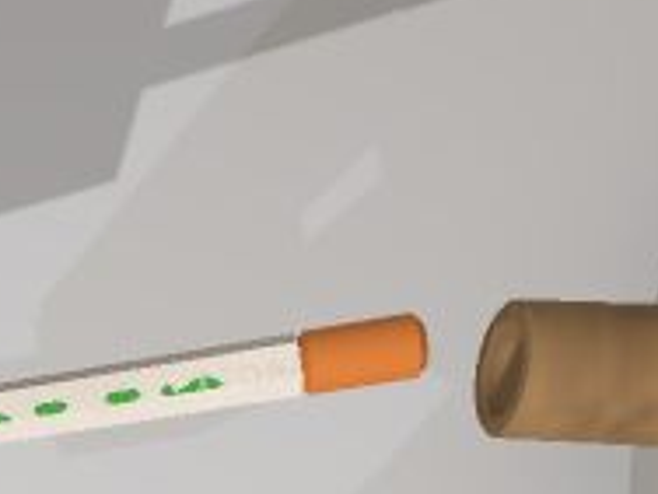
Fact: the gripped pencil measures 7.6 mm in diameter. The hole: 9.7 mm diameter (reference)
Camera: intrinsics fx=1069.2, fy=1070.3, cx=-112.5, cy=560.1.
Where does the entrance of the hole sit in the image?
[500, 369]
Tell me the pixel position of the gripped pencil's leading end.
[422, 344]
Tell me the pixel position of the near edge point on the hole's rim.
[519, 370]
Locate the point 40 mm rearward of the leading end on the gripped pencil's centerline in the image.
[72, 401]
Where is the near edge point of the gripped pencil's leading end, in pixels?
[428, 344]
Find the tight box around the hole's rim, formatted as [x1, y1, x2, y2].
[481, 322, 521, 415]
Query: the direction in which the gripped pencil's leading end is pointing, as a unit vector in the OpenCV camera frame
[0.96, -0.12, -0.27]
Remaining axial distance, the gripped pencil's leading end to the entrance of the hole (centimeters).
0.52 cm
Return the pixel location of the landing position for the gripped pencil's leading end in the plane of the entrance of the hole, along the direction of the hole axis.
[471, 346]
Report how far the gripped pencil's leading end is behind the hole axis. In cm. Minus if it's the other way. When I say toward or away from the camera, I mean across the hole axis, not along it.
+0.94
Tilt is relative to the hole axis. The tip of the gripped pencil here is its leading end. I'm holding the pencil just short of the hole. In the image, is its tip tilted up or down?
Up
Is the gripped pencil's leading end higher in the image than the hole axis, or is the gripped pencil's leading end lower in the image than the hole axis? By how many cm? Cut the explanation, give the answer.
Higher, 0.23 cm
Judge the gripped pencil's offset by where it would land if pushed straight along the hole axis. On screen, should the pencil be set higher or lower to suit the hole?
lower
